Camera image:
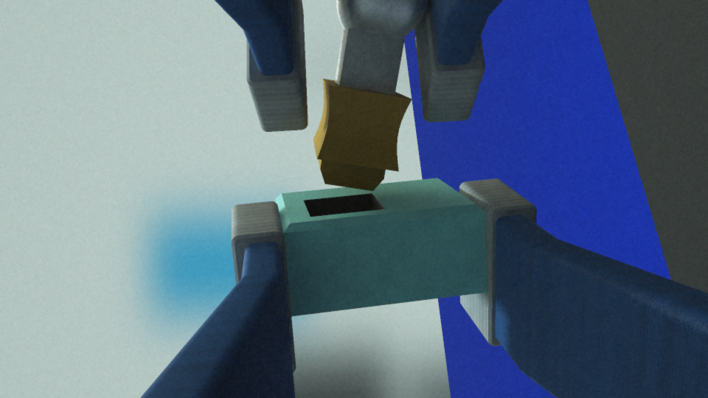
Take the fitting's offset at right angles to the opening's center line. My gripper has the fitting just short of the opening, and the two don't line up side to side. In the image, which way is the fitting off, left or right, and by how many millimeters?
Right, 1 mm
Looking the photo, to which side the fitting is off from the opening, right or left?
Right
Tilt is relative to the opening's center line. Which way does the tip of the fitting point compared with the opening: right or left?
Left
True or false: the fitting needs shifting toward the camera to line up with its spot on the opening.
True
